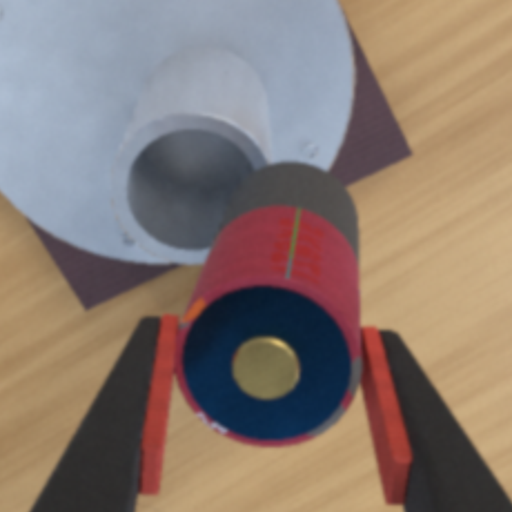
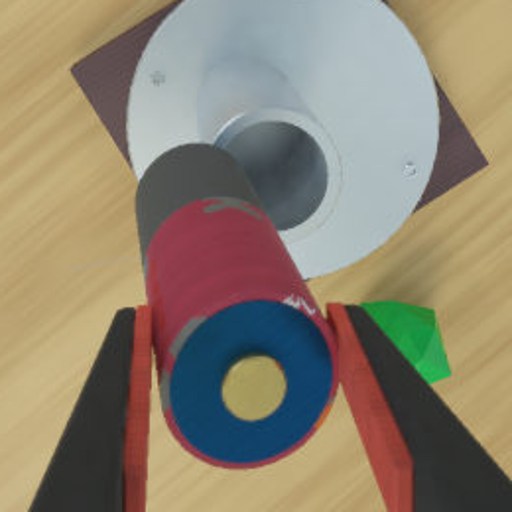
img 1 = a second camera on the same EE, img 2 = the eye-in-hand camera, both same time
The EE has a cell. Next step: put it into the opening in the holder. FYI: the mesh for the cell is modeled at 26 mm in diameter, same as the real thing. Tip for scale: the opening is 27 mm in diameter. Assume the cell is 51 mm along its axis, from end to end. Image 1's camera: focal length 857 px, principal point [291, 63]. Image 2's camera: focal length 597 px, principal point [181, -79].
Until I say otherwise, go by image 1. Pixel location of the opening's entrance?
[192, 190]
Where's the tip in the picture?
[291, 224]
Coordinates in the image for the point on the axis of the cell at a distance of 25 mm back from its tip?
[281, 282]
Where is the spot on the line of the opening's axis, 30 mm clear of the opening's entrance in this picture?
[182, 261]
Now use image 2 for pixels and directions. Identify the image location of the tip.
[193, 199]
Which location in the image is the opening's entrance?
[273, 176]
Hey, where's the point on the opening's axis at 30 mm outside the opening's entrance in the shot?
[299, 242]
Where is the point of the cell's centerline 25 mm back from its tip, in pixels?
[216, 269]
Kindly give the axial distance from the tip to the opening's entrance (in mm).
12.2
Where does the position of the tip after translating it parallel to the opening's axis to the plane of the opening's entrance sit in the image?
[191, 176]
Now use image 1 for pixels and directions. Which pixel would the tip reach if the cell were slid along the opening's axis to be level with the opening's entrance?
[288, 198]
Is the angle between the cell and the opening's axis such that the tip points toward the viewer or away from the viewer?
Away
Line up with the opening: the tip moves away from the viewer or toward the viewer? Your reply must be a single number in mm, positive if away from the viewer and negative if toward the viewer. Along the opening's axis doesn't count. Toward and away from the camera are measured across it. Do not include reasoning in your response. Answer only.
-1.8
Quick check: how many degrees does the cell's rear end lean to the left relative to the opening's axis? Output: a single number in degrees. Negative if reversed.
7
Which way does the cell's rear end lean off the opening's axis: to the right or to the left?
Left
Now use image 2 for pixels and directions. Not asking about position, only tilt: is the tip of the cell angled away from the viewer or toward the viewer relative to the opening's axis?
Toward
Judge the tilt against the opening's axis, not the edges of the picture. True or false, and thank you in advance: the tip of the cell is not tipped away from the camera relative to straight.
True
